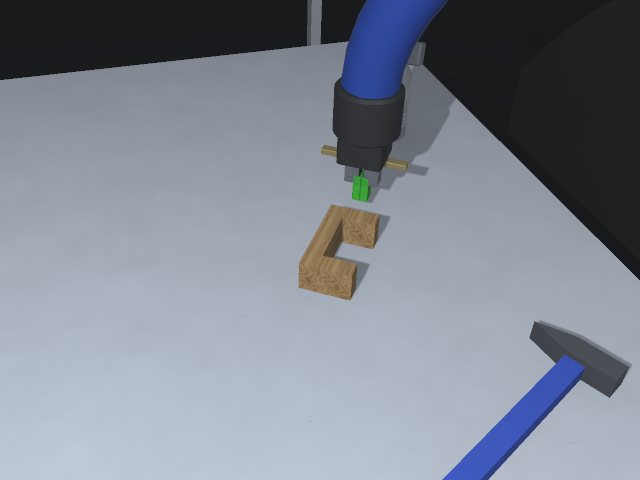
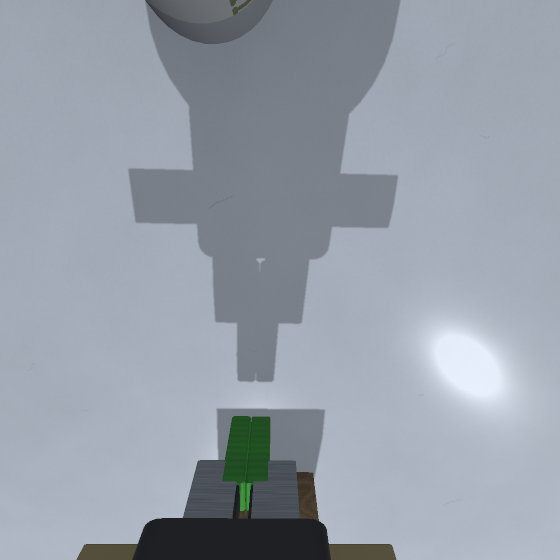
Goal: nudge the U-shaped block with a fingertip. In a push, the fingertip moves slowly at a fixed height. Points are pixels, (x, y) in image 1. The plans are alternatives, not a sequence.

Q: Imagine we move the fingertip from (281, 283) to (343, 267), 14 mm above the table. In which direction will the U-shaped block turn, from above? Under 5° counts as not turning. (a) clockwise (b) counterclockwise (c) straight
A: b

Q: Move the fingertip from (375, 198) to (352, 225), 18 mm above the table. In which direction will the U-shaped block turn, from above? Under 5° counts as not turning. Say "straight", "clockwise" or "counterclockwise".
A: straight

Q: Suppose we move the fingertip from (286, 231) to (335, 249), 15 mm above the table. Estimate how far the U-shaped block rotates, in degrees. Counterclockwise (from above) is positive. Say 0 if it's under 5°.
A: 0

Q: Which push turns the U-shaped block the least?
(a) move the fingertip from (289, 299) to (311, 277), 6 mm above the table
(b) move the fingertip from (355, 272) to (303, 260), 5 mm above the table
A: (a)

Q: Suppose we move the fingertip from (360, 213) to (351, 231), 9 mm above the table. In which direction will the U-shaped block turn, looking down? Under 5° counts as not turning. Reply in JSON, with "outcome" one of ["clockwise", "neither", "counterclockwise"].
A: {"outcome": "neither"}
